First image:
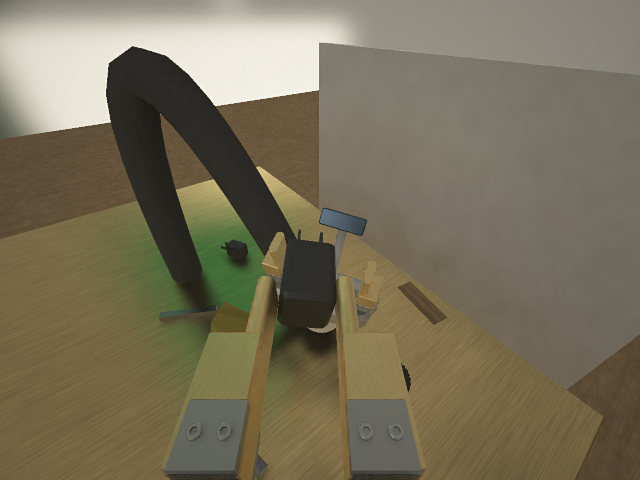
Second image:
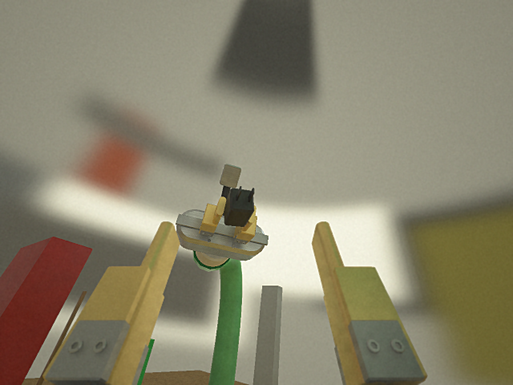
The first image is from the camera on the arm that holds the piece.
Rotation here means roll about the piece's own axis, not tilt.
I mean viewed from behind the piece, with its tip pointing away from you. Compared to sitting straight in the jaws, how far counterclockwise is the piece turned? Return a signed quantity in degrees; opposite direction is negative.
-9.0
